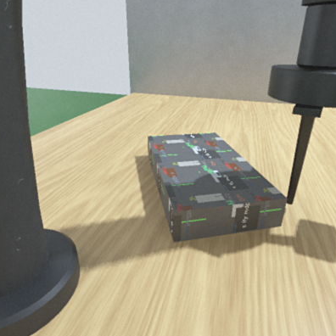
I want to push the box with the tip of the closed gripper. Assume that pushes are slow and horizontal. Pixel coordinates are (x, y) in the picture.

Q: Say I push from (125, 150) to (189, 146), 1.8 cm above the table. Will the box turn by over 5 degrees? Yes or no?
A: Yes
